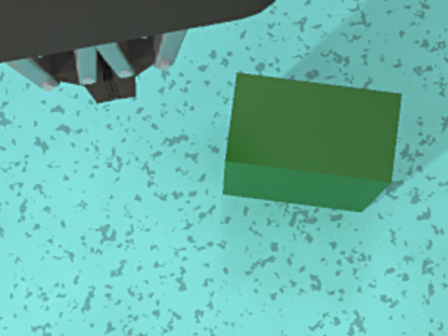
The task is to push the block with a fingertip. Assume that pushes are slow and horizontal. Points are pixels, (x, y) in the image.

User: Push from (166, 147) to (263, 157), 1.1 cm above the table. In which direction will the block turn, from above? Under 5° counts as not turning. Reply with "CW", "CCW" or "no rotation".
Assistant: no rotation
